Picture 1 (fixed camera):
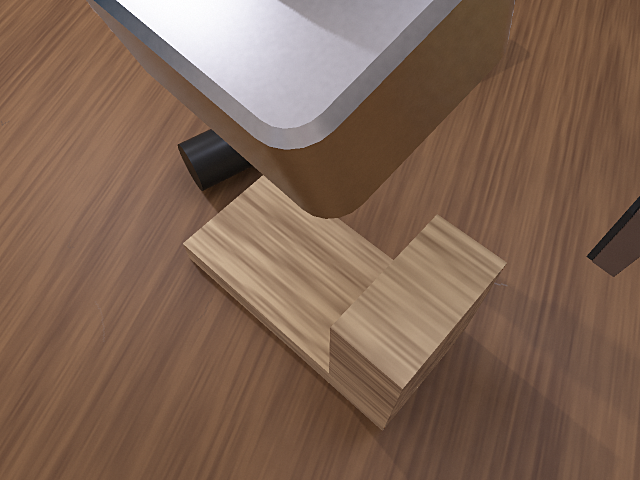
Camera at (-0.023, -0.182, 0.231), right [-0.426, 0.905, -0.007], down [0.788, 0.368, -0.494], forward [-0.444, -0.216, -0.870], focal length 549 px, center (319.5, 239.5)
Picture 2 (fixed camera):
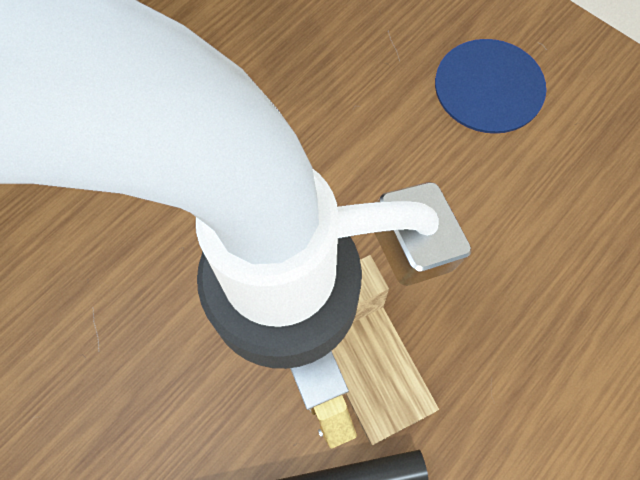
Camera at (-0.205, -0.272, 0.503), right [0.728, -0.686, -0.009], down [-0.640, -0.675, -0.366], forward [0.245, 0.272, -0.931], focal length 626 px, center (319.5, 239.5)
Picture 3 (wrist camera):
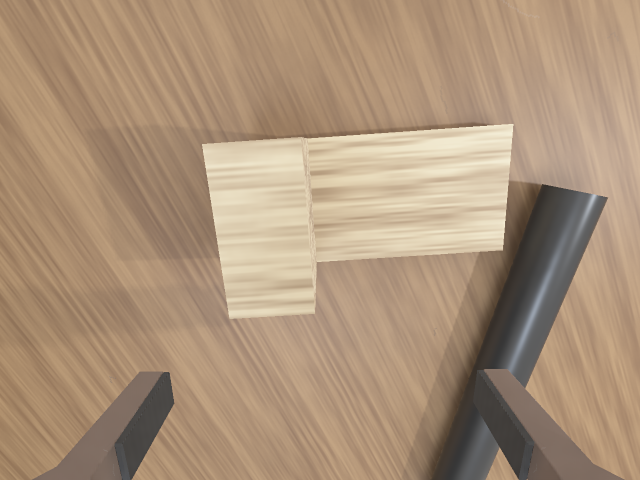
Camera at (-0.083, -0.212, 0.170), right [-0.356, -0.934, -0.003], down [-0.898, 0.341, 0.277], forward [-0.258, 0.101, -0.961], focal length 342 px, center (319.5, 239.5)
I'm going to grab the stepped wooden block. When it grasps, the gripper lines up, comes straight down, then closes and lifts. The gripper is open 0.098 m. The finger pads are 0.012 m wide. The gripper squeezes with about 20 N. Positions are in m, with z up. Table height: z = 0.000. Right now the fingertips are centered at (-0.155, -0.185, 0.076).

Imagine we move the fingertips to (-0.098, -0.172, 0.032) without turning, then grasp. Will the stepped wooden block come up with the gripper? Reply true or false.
true

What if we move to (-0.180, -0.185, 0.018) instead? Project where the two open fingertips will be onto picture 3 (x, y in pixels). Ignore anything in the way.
(243, 347) and (436, 345)

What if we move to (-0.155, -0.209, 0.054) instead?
(252, 328) and (509, 326)
